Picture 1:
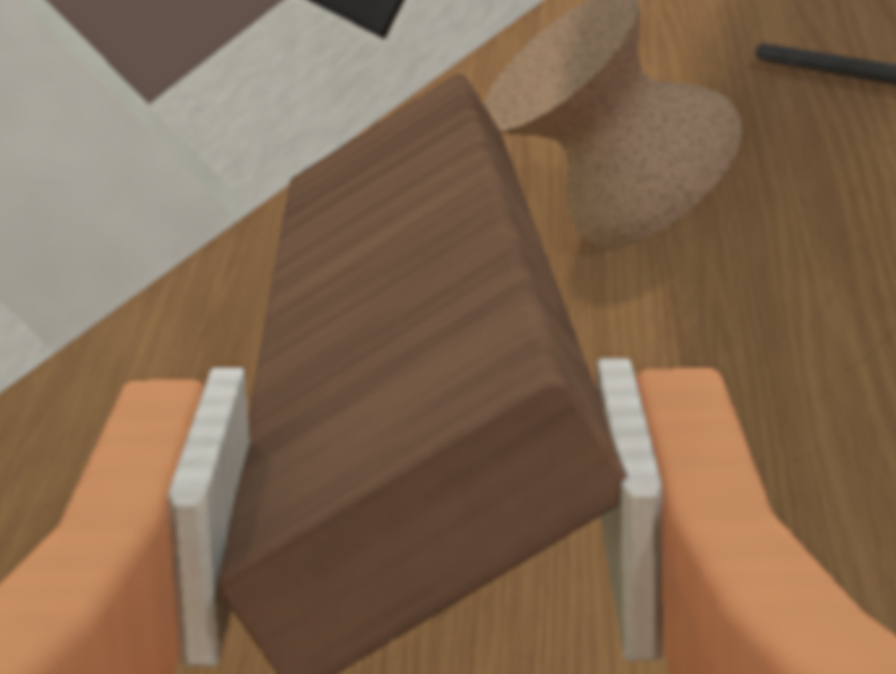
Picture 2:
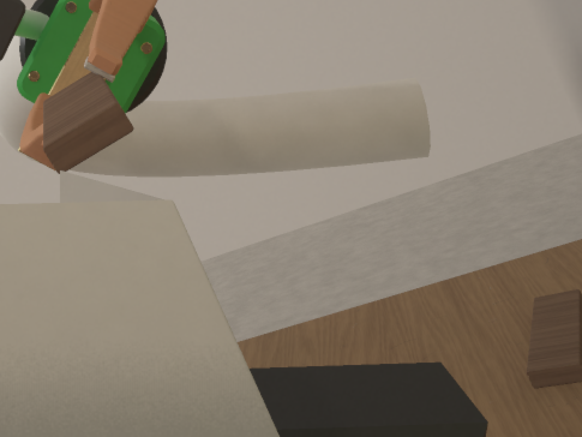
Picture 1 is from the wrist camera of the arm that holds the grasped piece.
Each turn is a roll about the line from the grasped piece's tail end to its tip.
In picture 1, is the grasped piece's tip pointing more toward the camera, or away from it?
away
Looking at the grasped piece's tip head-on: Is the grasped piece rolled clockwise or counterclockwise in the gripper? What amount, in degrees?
clockwise, 30°
